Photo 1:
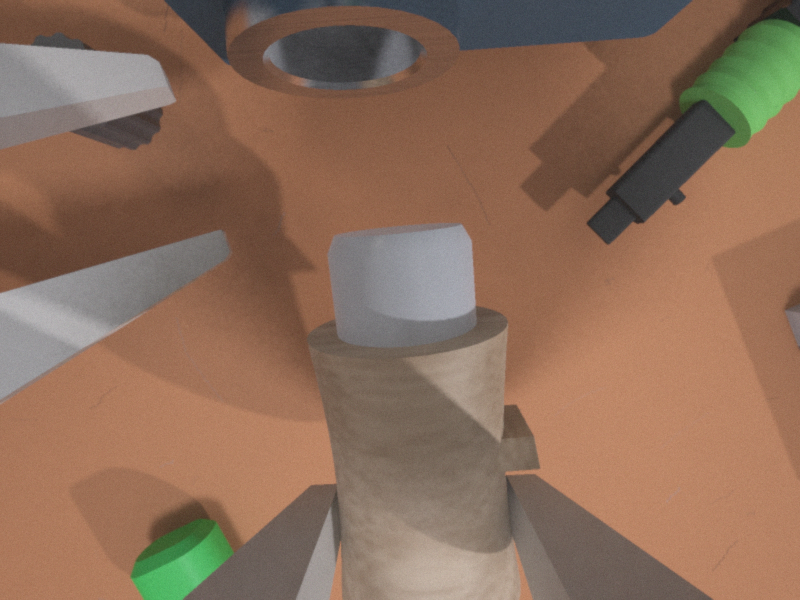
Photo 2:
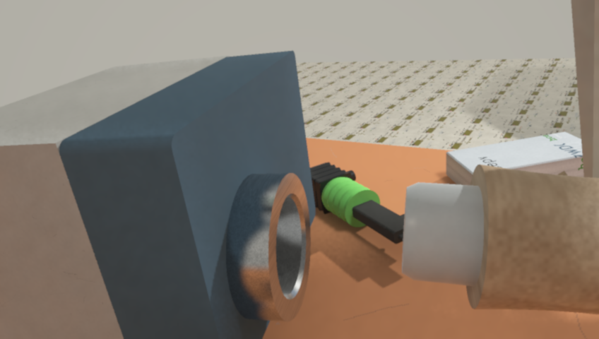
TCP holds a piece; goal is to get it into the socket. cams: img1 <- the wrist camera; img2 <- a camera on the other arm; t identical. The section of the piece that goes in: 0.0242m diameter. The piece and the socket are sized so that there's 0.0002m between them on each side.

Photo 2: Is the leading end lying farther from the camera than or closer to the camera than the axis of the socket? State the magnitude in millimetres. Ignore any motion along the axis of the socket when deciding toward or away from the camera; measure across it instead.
5.2 mm farther
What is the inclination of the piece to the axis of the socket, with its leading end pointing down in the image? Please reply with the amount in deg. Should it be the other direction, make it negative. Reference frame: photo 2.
-4.0
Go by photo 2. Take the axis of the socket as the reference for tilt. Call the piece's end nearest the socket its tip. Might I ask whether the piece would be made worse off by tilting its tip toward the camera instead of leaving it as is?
Yes
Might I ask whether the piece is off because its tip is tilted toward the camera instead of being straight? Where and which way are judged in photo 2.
Yes
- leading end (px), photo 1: (397, 229)
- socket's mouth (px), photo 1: (346, 62)
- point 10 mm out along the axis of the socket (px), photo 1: (350, 125)
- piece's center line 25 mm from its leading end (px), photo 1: (410, 370)
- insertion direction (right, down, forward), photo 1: [-0.06, -0.99, -0.11]
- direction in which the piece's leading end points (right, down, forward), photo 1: [-0.09, -0.97, -0.20]
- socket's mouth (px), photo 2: (292, 245)
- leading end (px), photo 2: (404, 229)
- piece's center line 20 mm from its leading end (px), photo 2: (489, 236)
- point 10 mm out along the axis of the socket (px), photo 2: (331, 246)
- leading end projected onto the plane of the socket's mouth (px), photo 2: (298, 228)
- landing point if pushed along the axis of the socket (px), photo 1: (387, 57)
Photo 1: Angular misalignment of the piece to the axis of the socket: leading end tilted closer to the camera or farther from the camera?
closer
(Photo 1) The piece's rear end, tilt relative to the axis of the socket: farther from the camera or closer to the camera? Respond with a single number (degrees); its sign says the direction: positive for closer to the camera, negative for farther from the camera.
-5.6
